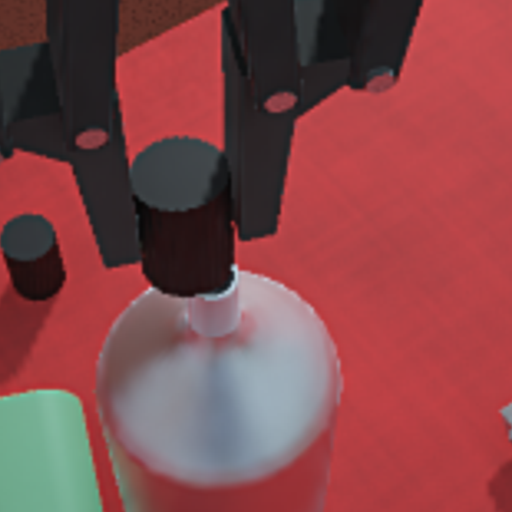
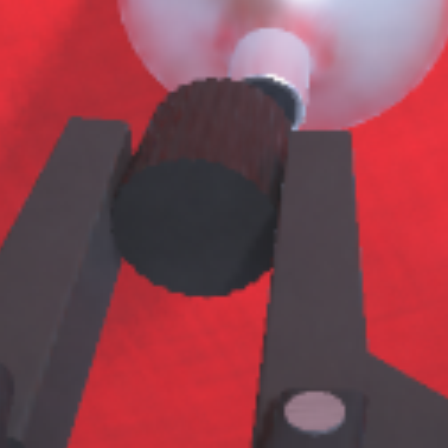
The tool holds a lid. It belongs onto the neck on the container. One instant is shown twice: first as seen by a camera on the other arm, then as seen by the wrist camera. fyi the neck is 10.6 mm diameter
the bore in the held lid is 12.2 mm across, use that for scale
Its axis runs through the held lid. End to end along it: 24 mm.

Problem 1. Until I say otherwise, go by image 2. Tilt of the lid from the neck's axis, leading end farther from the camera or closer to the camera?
Farther
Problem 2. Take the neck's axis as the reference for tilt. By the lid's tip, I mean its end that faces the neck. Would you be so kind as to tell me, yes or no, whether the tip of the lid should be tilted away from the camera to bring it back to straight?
No
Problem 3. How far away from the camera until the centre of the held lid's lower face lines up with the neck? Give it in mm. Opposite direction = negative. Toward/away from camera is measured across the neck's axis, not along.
-1.3
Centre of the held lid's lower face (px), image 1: (188, 260)
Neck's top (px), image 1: (211, 276)
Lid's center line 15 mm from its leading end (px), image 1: (182, 207)
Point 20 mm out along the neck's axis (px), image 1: (208, 216)
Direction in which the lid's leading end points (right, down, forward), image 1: [0.05, 0.62, 0.78]
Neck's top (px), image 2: (262, 110)
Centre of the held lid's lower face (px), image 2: (221, 140)
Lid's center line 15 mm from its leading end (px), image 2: (206, 193)
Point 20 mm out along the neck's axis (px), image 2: (248, 191)
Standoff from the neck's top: 7.7 mm
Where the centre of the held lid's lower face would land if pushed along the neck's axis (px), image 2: (228, 111)
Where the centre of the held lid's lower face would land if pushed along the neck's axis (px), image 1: (190, 282)
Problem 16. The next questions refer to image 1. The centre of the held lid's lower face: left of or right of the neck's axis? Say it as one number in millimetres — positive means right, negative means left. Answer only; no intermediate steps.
-4.2
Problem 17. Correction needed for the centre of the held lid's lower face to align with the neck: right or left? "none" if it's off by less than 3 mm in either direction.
Right
